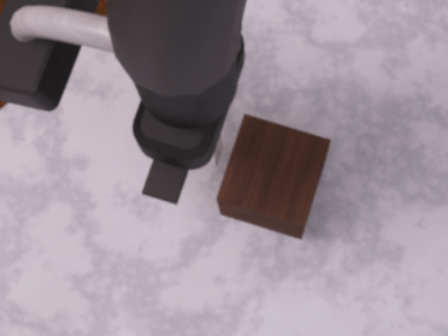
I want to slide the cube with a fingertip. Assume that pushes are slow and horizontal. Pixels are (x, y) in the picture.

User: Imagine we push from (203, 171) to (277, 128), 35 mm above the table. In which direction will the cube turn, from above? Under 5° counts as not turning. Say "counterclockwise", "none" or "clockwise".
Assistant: clockwise
